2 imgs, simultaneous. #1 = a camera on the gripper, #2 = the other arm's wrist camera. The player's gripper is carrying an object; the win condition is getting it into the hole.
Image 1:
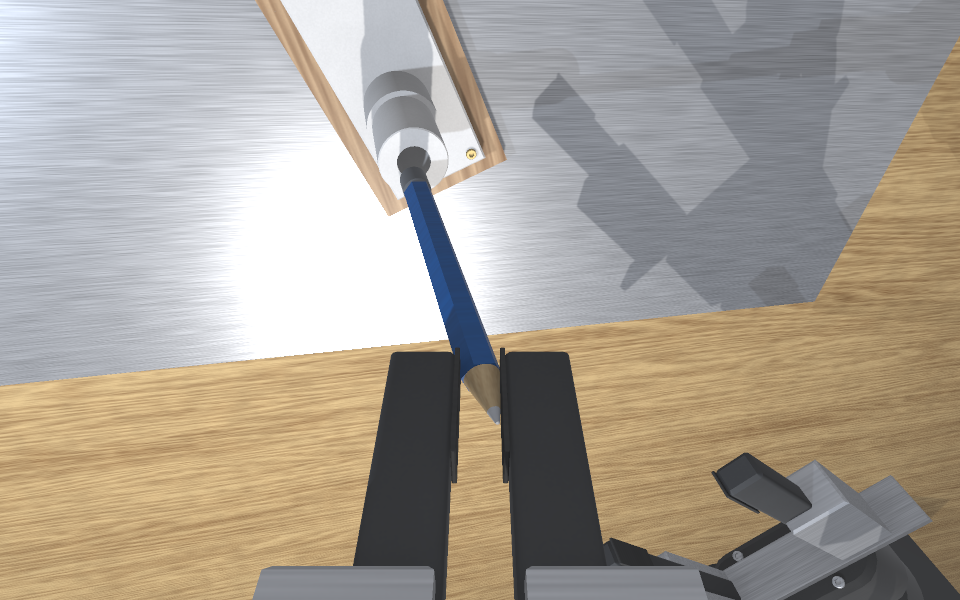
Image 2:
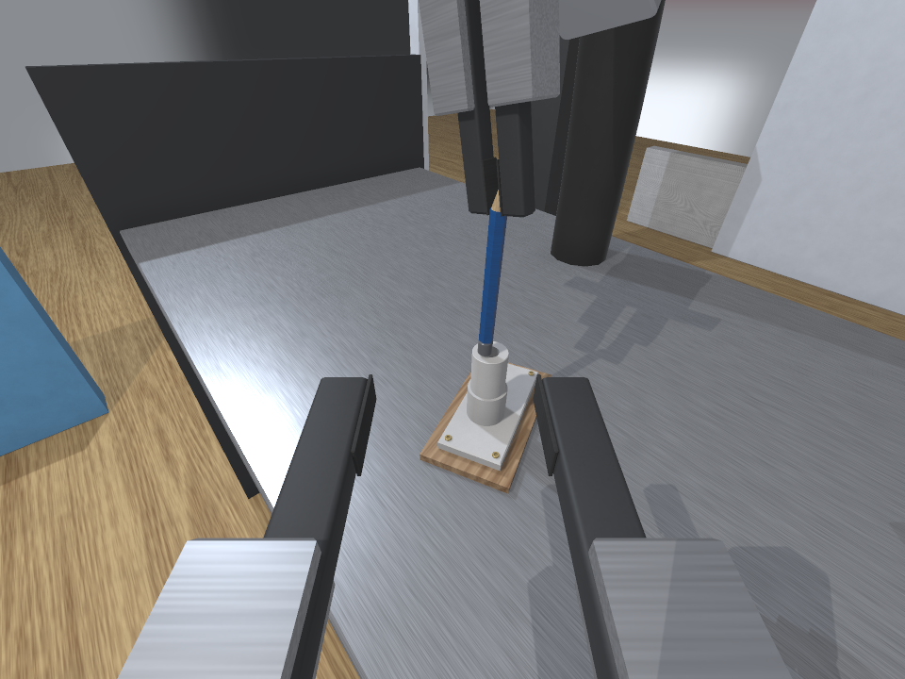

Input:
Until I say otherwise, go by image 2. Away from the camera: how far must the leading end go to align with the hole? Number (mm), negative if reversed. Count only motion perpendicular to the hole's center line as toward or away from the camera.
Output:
+3.3
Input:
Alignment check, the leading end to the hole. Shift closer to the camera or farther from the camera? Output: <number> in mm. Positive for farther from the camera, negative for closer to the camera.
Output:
+3.3
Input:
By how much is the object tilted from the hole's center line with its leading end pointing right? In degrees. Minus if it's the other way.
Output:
-1.2
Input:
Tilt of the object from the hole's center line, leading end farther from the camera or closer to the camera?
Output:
farther
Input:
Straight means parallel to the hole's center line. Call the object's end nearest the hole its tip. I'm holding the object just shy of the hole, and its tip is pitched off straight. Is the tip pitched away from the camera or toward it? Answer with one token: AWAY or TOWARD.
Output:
AWAY
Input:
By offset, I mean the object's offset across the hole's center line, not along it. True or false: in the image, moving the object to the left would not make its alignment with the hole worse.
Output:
False
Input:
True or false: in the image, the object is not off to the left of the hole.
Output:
False
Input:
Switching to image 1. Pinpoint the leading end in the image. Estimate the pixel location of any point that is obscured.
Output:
(412, 178)
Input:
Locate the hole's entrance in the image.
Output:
(413, 162)
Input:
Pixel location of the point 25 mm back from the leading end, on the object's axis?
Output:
(425, 213)
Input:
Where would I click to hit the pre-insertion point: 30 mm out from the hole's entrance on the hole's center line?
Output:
(425, 204)
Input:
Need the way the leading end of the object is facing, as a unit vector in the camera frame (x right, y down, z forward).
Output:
[-0.25, -0.61, 0.75]
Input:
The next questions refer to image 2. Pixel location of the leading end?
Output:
(484, 352)
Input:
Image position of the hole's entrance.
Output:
(490, 351)
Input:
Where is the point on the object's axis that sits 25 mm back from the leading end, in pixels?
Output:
(487, 321)
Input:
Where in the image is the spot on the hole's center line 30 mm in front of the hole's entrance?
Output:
(493, 313)
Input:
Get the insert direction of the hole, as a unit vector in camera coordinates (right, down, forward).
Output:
[-0.01, 0.80, 0.60]
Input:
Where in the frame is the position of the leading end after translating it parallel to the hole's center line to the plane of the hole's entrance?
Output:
(484, 354)
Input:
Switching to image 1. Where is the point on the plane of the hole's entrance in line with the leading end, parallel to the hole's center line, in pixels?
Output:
(412, 176)
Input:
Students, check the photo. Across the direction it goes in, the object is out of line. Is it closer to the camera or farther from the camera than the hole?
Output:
Farther
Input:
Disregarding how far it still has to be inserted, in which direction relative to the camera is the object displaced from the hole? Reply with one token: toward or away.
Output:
away
